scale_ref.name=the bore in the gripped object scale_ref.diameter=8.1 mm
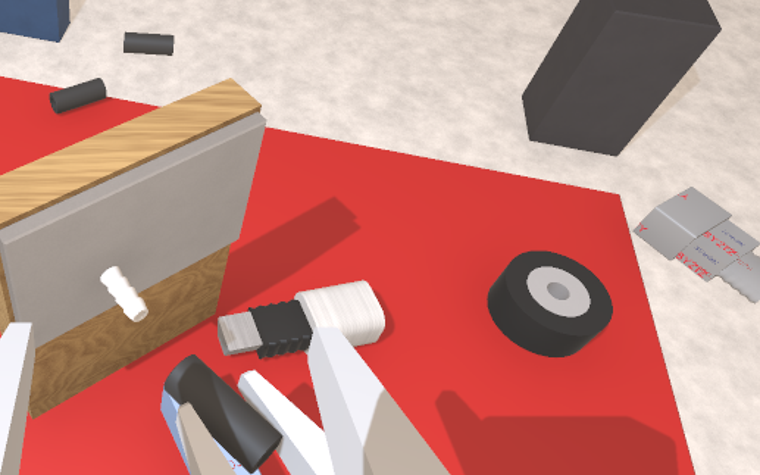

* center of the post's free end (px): (140, 315)
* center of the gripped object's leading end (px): (179, 371)
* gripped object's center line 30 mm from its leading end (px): (259, 448)
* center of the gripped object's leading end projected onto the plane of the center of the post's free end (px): (128, 303)
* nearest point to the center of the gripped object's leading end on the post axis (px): (189, 381)
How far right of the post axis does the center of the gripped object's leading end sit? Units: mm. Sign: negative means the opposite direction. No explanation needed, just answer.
-0.7
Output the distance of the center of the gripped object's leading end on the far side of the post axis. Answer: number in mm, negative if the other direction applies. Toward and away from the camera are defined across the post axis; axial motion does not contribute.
-12.5
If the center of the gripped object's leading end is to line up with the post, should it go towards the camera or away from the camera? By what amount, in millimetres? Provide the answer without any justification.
away, 12.5 mm
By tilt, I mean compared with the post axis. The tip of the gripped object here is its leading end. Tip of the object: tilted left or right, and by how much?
Left by 10°
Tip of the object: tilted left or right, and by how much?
Left by 10°
